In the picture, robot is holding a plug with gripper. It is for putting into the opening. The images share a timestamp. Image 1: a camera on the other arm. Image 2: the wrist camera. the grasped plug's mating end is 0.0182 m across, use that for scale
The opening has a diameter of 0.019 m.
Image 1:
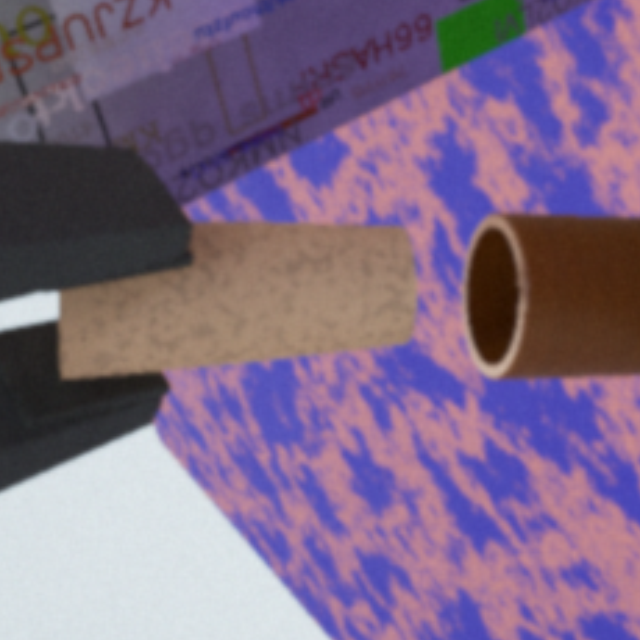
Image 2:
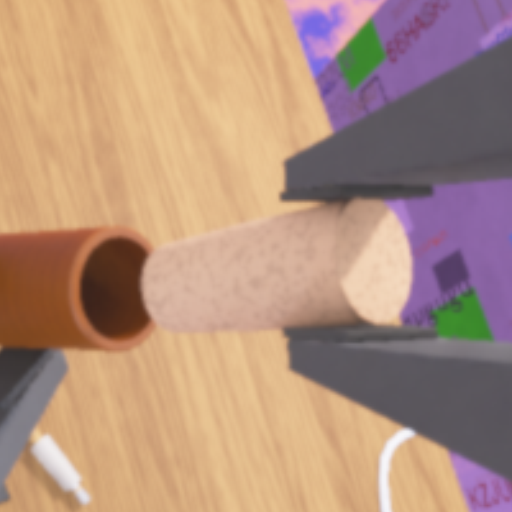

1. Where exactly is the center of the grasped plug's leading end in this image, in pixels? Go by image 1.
(402, 285)
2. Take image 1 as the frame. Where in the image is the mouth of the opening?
(491, 296)
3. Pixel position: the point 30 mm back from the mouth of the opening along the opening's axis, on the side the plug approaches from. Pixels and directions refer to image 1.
(271, 295)
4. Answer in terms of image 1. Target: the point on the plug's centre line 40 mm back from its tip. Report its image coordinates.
(82, 298)
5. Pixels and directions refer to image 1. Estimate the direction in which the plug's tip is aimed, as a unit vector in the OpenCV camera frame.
[0.94, -0.03, 0.35]
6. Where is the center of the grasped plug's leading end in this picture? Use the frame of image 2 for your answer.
(174, 288)
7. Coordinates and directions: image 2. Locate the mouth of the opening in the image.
(120, 288)
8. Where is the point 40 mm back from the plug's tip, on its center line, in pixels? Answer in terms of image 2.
(360, 260)
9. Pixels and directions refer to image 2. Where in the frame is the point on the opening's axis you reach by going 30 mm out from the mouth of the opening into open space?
(239, 287)
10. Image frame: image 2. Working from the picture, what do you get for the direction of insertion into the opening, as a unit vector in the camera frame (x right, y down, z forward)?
[-0.69, 0.06, 0.72]
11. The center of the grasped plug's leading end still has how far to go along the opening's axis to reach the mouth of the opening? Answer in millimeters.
12 mm
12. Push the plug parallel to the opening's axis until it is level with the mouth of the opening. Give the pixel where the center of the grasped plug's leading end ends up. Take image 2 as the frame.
(129, 288)
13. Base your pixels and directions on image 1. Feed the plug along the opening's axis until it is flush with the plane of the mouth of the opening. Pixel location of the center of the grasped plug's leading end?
(486, 285)
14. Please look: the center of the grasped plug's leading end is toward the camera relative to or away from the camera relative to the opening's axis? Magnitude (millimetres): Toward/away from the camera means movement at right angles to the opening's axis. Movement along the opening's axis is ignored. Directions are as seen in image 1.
Away, 2 mm
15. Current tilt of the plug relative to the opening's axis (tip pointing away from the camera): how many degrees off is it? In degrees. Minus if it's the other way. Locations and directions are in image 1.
-5
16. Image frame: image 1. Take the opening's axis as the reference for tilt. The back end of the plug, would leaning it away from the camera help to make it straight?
No
